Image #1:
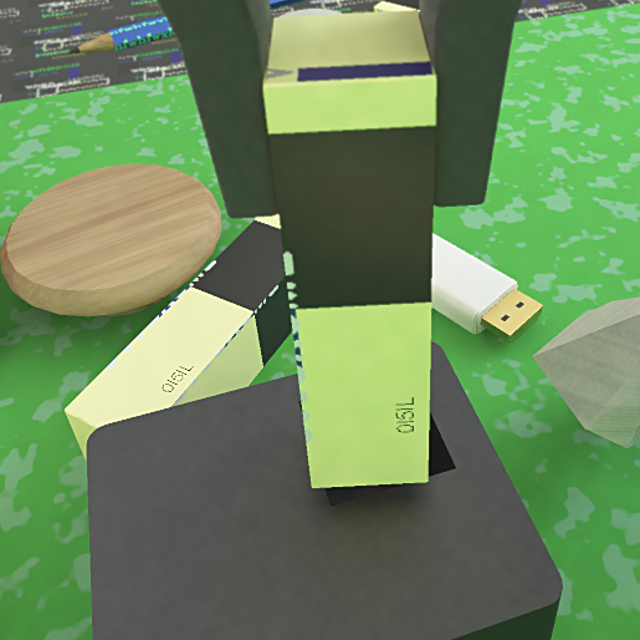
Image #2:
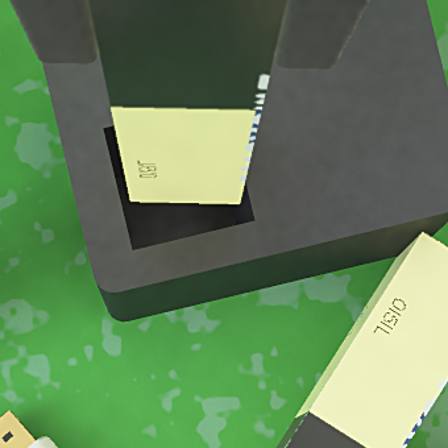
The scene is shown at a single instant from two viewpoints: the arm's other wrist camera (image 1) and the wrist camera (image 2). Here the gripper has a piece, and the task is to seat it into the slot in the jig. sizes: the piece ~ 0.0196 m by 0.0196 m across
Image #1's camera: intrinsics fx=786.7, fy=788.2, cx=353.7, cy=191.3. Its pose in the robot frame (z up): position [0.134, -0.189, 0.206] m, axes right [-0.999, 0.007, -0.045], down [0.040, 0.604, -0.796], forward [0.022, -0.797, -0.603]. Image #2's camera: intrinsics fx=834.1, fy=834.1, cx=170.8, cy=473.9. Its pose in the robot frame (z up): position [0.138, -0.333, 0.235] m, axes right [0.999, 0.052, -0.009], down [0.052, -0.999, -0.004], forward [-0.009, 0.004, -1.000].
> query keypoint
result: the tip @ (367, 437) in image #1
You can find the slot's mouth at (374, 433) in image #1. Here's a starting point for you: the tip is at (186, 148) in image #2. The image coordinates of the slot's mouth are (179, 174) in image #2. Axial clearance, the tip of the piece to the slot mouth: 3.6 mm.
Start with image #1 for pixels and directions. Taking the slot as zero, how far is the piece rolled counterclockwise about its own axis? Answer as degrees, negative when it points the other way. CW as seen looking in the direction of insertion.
-15.0

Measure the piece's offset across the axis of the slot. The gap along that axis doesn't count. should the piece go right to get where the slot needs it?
yes

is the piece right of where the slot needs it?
no

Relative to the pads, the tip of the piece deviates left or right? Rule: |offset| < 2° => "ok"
ok

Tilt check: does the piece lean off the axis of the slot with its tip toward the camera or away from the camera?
Toward

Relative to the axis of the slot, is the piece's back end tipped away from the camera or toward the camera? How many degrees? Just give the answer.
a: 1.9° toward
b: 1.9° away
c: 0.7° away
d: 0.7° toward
b

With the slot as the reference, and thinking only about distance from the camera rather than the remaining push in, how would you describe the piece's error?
Closer to the camera than the target

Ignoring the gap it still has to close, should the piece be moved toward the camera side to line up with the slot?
No
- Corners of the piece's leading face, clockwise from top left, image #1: (313, 397), (416, 391), (427, 483), (311, 489)
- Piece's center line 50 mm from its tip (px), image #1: (356, 213)
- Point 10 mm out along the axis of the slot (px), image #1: (372, 398)
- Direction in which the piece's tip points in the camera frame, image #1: [0.04, 0.82, 0.58]
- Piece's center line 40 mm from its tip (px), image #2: (187, 37)
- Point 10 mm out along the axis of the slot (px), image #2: (179, 153)
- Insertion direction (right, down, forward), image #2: [0.01, 0.00, 1.00]
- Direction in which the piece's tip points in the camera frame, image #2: [0.01, -0.03, 1.00]
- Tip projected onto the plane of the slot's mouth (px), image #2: (186, 156)
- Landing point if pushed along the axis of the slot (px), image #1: (368, 449)

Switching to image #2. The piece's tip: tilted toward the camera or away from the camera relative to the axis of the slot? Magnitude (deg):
Away, 1.9°

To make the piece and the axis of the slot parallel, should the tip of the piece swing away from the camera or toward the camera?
Toward
